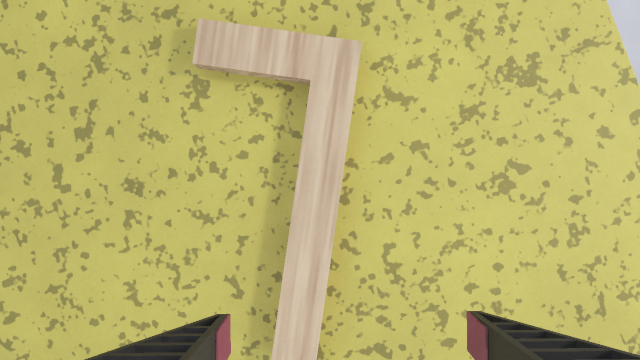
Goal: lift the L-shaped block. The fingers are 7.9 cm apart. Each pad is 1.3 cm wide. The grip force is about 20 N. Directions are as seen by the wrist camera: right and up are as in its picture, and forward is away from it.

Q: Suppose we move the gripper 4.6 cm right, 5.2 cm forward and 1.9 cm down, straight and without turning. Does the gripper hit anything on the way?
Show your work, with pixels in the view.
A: Path of the gripper's tip: [348, 332] to [446, 337]
Height above the table: 8.5 cm to 3.3 cm
Nothing is in the way.
Answer: No.
